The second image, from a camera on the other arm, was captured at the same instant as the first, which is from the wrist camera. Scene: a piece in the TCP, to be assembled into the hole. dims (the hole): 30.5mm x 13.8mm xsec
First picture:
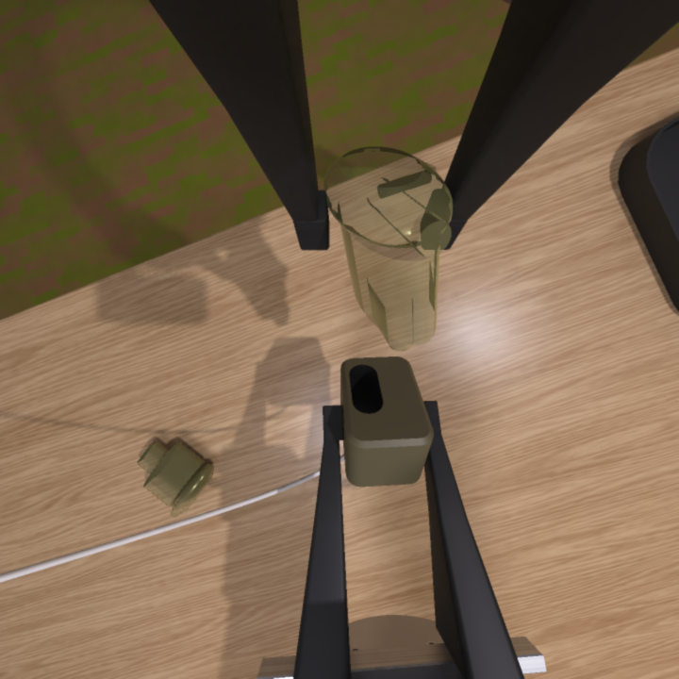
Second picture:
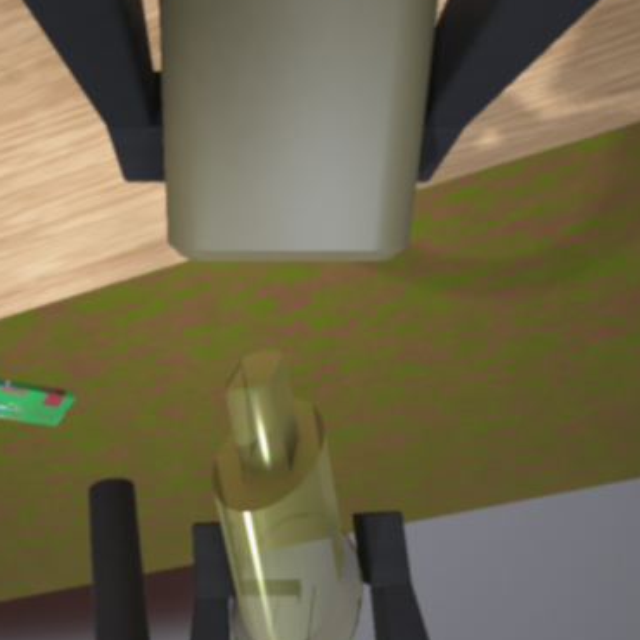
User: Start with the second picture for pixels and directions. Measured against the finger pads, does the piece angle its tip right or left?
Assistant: left
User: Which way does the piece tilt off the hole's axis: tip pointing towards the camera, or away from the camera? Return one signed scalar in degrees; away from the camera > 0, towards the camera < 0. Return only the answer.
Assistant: 6
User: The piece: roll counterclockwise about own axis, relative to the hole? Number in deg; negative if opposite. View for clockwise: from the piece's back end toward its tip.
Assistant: 13
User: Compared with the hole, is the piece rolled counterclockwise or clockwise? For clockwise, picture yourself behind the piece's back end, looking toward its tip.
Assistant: counterclockwise
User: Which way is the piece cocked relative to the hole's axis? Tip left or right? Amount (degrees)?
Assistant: 12 degrees left
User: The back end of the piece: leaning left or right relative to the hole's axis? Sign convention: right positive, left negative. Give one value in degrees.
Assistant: 12
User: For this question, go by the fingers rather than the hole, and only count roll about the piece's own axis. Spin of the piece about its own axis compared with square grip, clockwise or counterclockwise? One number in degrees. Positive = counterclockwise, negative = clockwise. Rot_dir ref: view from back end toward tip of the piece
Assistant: 18
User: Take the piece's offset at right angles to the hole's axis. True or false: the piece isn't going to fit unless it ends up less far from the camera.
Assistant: True
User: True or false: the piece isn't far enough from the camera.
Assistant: False
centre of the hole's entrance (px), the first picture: (365, 387)
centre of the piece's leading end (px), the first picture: (392, 329)
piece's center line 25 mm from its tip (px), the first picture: (387, 280)
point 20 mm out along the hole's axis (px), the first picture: (367, 355)
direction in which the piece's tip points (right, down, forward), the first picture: [0.19, 0.68, 0.71]
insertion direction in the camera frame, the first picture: [0.00, 0.78, 0.63]
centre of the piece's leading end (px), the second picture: (256, 367)
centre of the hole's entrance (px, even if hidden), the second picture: (313, 228)
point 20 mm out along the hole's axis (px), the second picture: (307, 327)
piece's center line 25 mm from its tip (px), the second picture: (276, 471)
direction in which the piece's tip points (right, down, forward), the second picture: [-0.19, -0.95, -0.24]
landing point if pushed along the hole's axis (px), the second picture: (259, 224)
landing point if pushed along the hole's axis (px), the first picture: (385, 380)
